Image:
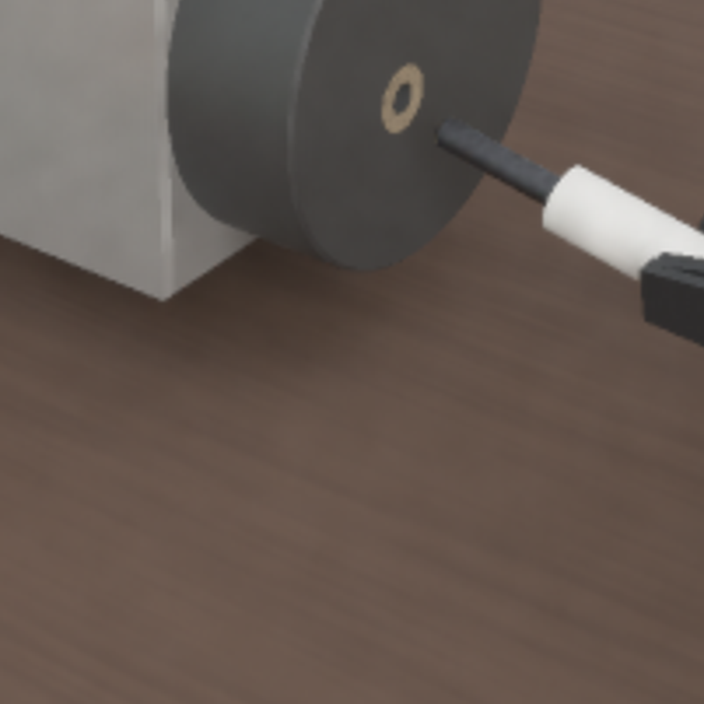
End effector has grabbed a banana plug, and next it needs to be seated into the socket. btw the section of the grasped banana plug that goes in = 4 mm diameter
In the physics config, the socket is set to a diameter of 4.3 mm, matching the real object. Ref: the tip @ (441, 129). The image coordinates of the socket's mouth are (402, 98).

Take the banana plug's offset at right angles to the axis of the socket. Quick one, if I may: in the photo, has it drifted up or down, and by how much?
Down, 2 mm
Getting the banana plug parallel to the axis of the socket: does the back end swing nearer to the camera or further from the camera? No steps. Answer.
Nearer
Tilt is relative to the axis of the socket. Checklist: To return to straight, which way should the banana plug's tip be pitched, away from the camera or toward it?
The tip should be pitched 7° away from the camera.
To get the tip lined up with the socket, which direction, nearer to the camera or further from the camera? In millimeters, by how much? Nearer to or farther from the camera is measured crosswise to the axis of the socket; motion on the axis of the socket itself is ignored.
Further, 1 mm
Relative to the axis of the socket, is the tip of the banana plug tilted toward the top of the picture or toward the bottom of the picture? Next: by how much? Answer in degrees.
Up, 10°
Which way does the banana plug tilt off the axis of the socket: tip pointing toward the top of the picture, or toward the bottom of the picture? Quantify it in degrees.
Up, 10°
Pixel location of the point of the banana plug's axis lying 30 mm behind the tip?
(646, 244)
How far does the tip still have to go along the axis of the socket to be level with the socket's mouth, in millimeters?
7 mm
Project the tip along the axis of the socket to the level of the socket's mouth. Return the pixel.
(393, 113)
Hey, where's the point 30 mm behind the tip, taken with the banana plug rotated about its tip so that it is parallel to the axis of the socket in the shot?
(654, 200)
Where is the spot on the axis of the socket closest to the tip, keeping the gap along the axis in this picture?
(450, 114)
